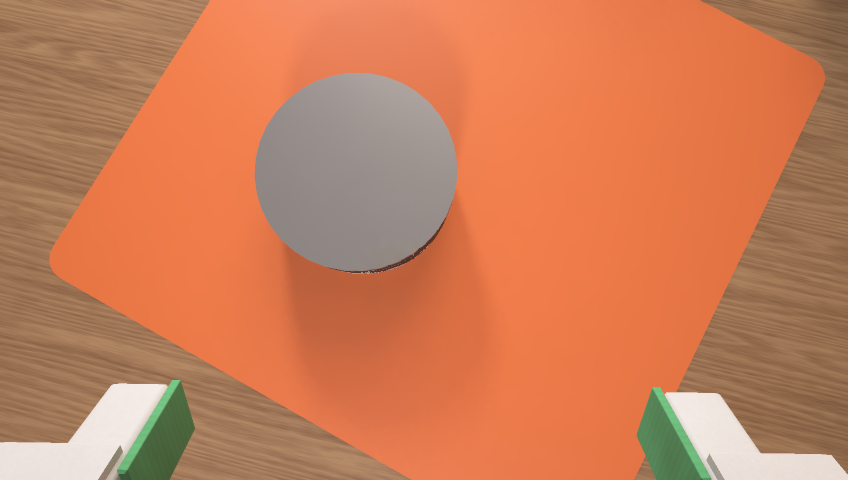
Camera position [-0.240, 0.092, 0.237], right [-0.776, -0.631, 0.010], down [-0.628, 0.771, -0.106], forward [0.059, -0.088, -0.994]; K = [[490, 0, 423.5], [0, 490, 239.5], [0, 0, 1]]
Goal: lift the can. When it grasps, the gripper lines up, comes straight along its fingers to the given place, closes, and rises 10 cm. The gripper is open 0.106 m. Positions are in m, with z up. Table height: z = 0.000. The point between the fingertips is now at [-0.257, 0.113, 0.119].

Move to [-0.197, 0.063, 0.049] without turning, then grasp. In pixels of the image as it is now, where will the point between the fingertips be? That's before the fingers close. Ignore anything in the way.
[379, 164]

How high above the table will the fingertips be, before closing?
0.049 m

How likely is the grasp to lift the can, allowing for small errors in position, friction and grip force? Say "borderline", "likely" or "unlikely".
unlikely
